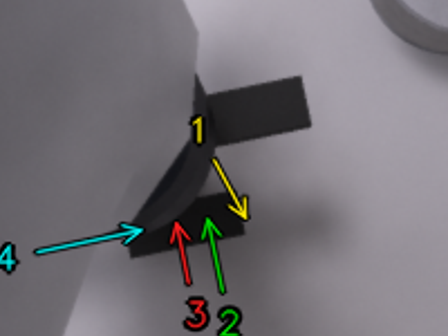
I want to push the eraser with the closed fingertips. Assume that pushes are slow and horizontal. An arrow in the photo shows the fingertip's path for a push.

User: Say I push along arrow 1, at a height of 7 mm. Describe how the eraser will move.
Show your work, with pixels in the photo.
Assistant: The push goes from (214, 159) to (245, 217).
In the photo, it goes mostly down.
The center of mass is at (184, 224).
The push's line passes right of the center of mass.
Pushing down, right of the center of mass, turns it clockwise.
Answer: It slides, and turns clockwise by about 35° (seen from above).
